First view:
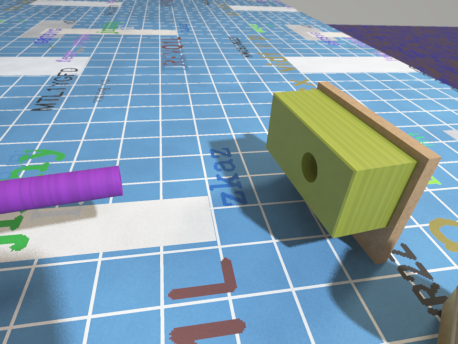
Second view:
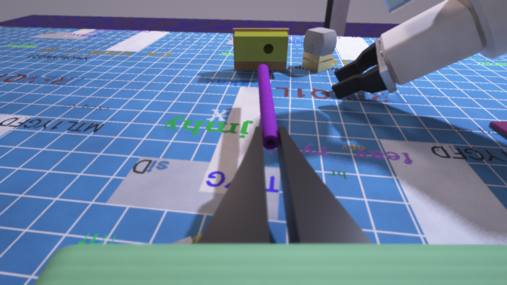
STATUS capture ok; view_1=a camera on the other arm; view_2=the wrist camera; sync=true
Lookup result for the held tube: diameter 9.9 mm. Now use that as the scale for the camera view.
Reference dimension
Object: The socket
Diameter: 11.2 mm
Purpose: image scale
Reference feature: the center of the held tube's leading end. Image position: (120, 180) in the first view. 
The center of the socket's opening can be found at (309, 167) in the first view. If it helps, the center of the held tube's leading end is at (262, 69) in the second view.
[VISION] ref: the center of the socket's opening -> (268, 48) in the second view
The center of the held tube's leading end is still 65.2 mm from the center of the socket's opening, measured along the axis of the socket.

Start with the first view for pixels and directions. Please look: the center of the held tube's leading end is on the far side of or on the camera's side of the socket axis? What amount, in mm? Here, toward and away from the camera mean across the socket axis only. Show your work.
The first view: tip at (120, 180), socket at (309, 167)
The second view: tip at (262, 69), socket at (268, 48)
Let g be the gap along the axis, d the offset away from the first view's camera, and s the offset downward in the first view
s ≈ -4.3 mm
In the first view it looks 59.9 mm out along the axis: 0.87 g + 0.49 d + 0.01 s = 59.9
In the second view it looks -7.7 mm across the axis (right is positive): -0.89 d + 0.45 s = -7.7
Solving: g = 65.3 mm, d = 6.5 mm
Answer: far side, 6.5 mm
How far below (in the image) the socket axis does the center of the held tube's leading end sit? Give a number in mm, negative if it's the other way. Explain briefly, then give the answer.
Tip at (120, 180), socket at (309, 167)
Gap along the axis ≈ 65.2 mm
Pushed straight in, it lands at (299, 157)
Its miss has a component of 11.5 px up in the image
Scale that way ≈ 2.69 px/mm
Offset = 11.5 / 2.69 = 4.3 mm
Answer: -4.3
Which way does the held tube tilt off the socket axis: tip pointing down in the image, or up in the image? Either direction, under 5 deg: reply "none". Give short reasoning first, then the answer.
Tip at (120, 180)
20 mm back along its center line: (53, 189)
If it were straight, that would be at (53, 189)
The difference has a component of 0.7 px down in the image
At about 3.22 px/mm, that's 0.7 / 3.22 = 0.2 mm
Its rear end leans asin(0.2 / 20) = 1° that way, so its tip points up in the image
Answer: none
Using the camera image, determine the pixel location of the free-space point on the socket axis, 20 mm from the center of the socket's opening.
(257, 174)
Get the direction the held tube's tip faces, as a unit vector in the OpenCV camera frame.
[0.95, -0.14, 0.27]
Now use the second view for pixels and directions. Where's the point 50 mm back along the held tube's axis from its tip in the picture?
(265, 91)
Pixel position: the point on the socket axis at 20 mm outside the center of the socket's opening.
(269, 54)
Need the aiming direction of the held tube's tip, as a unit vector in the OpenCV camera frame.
[0.00, -0.55, 0.83]
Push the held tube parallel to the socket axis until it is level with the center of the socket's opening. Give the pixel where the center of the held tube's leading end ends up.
(261, 49)
